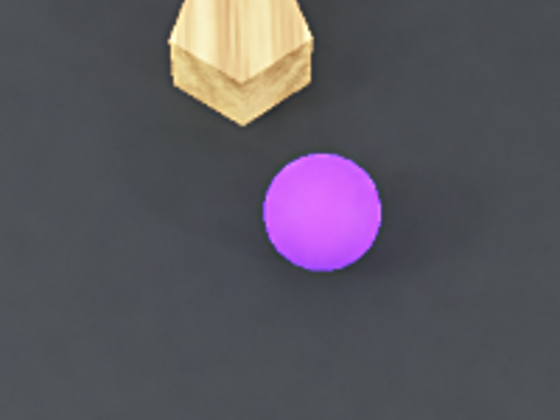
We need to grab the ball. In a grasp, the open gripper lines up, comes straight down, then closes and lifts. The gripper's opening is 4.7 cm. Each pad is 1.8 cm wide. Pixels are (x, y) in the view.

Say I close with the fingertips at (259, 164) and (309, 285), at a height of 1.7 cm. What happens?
It's held firmly, and lifts cleanly.
